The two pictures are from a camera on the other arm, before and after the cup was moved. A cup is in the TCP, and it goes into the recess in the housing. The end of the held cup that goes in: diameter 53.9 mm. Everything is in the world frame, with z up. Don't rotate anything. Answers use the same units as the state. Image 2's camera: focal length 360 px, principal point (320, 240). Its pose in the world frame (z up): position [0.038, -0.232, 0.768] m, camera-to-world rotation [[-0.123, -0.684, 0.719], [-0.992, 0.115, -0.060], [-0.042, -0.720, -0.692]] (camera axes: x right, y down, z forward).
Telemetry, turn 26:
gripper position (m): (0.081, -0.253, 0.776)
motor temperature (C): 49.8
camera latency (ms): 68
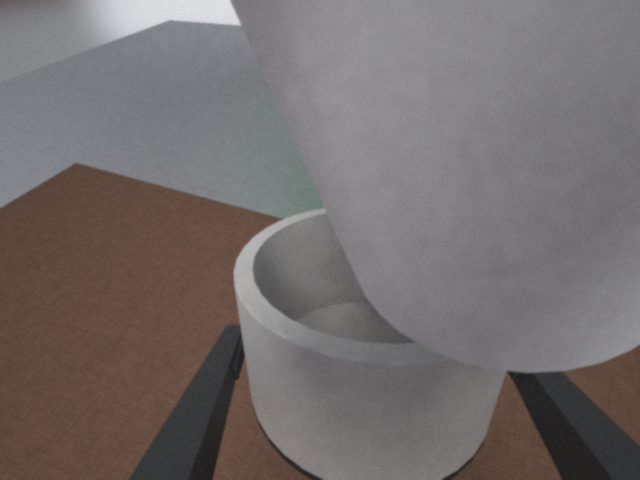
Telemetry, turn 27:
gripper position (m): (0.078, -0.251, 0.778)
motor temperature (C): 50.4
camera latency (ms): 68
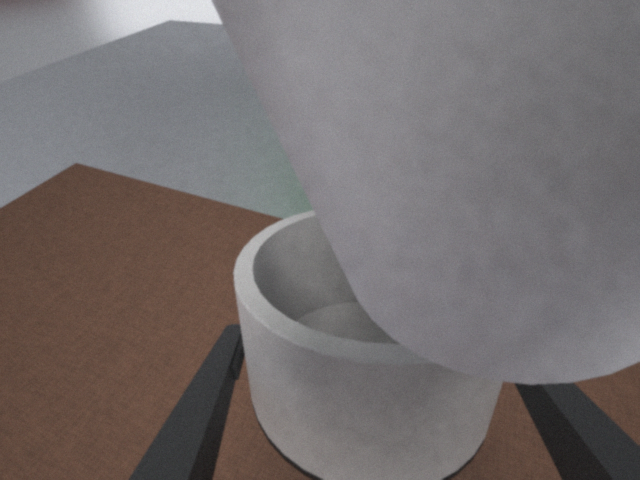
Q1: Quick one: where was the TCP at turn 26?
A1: (0.081, -0.253, 0.776)
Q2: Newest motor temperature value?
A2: 50.4 C
